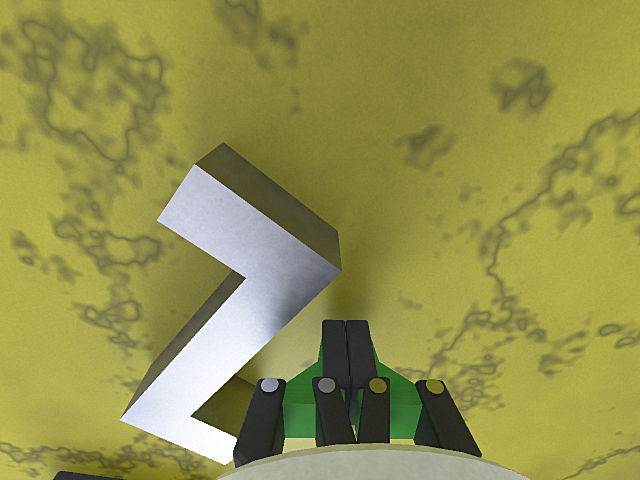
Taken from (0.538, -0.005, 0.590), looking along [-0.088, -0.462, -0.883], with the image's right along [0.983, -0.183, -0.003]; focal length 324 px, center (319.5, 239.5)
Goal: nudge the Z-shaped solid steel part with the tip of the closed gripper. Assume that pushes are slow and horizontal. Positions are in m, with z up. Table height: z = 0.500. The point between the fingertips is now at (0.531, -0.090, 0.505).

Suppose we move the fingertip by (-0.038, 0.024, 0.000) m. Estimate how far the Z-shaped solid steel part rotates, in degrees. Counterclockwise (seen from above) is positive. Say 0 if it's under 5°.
34

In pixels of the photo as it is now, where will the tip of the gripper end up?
(220, 301)

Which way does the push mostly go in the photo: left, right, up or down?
left

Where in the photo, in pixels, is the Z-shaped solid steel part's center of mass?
(224, 329)

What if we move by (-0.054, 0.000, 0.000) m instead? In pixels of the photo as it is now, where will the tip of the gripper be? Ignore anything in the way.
(200, 358)
